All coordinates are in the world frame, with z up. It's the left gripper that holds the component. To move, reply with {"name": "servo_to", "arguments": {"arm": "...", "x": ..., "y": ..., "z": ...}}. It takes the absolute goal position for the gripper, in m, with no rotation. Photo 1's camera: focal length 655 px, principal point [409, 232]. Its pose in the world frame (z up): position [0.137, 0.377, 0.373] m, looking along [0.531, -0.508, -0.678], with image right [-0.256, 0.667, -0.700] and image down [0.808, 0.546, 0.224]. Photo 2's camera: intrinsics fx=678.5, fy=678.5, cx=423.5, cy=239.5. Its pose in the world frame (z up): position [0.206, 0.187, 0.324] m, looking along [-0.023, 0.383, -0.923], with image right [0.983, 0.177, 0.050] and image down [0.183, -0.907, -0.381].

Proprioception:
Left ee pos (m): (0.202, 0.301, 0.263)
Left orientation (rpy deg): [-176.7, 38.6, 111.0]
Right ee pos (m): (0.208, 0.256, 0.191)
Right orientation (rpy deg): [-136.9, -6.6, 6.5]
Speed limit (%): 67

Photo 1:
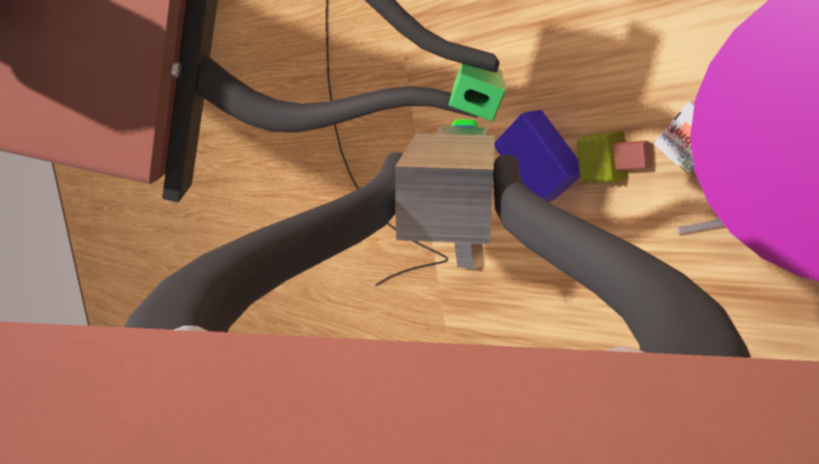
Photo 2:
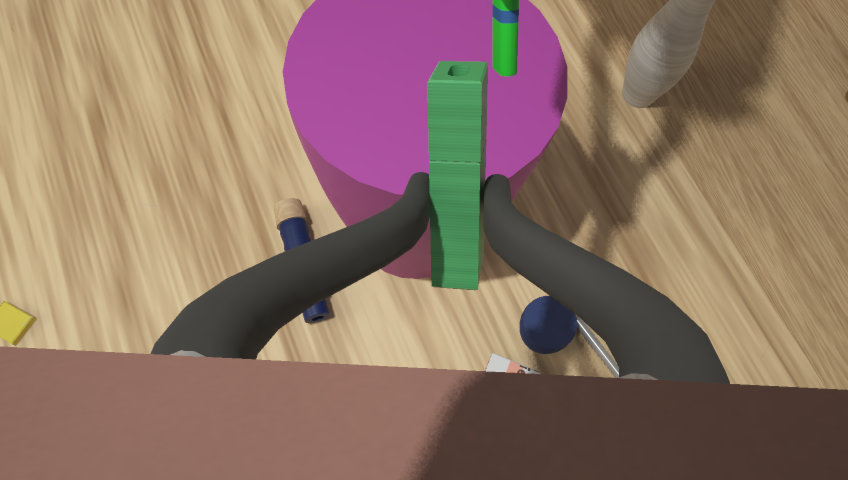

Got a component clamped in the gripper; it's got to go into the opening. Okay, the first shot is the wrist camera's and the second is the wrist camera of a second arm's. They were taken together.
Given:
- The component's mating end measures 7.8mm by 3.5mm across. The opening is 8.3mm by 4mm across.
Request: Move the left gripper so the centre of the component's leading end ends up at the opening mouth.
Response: {"name": "servo_to", "arguments": {"arm": "left", "x": 0.193, "y": 0.301, "z": 0.261}}
